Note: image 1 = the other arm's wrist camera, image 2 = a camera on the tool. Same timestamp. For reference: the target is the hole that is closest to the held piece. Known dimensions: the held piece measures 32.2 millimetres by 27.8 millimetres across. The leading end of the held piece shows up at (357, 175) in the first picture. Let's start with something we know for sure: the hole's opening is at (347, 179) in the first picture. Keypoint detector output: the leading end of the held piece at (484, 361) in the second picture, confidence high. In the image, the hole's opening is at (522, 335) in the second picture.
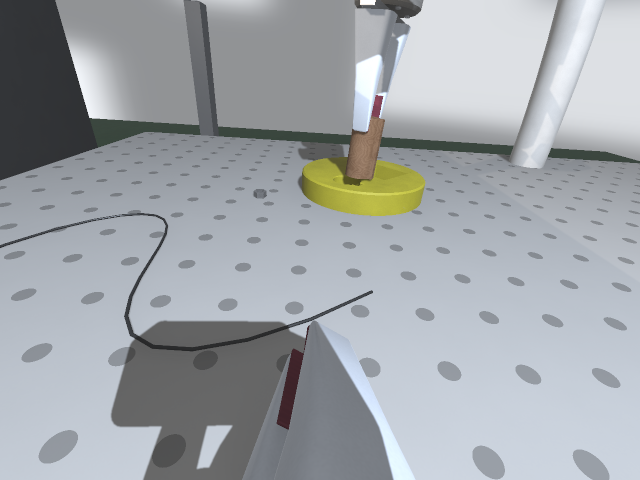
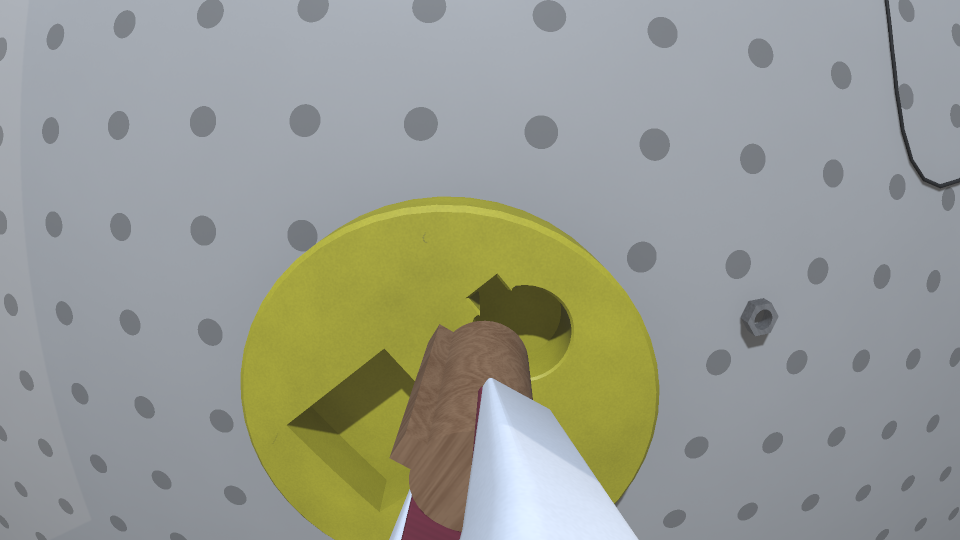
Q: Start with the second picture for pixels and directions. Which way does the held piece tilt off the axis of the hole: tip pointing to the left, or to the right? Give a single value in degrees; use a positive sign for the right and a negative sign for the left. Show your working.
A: Tip at (484, 361)
10 mm back along its center line: (483, 375)
If it were straight, that would be at (485, 375)
The difference has a component of 1.9 px to the left
At about 3.36 px/mm, that's 1.9 / 3.36 = 0.6 mm
Its tail end leans asin(0.6 / 10) = 3° that way, so its tip points to the right
=> 3
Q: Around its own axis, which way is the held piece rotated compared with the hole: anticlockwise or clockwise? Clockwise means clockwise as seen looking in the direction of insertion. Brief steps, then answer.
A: Across its tip, its midline runs from (440, 336) to (527, 385)
Matched to the hole, that would run from (451, 324) to (515, 397)
So it's rolled about 20° anticlockwise
=> anticlockwise
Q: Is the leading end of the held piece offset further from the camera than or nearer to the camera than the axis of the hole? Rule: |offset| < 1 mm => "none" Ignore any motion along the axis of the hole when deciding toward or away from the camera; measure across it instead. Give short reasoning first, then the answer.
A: The second picture: tip at (484, 361), hole at (522, 335)
The first picture: tip at (357, 175), hole at (347, 179)
Let g be the gap along the axis, d the offset away from the second picture's camera, and s the offset to the right in the second picture
s ≈ -13.3 mm
In the second picture it looks 5.1 mm out along the axis: 0.38 g + 0.92 d + 0.1 s = 5.1
In the first picture it looks 6.2 mm out along the axis: 0.95 g + 0.28 d - 0.1 s = 6.2
Solving: g = 3.5 mm, d = 5.5 mm
=> further
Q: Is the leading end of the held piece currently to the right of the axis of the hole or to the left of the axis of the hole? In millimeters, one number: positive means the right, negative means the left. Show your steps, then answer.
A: Tip at (484, 361), hole at (522, 335)
Gap along the axis ≈ 3.5 mm
Pushed straight in, it lands at (484, 357)
Its miss has a component of 41.8 px to the left
Scale that way ≈ 3.13 px/mm
Offset = 41.8 / 3.13 = 13.4 mm
=> -13.4
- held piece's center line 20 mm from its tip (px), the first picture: (360, 157)
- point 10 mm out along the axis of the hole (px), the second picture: (525, 347)
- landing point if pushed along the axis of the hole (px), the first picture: (356, 178)
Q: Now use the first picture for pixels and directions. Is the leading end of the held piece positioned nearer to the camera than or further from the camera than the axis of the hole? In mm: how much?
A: 9.8 mm further
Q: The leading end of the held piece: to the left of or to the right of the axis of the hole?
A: right
